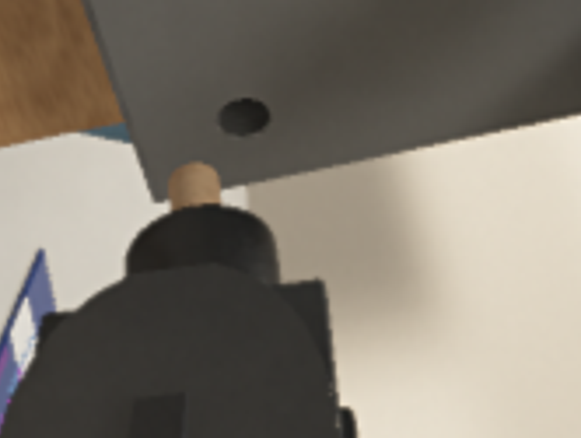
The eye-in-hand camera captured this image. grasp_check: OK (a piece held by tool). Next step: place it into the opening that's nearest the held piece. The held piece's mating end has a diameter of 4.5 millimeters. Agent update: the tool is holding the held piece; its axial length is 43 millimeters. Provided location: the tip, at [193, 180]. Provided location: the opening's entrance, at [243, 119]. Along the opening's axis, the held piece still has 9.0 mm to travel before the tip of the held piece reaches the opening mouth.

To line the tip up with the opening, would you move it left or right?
Right

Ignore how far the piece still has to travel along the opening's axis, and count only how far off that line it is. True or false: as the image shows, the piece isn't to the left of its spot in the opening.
False

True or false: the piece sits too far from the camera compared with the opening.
False

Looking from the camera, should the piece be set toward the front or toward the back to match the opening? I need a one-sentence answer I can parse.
It should be set toward the back.
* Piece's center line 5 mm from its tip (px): [198, 231]
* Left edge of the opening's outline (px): [218, 122]
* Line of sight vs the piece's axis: 49°
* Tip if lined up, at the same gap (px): [253, 198]
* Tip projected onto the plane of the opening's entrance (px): [189, 102]
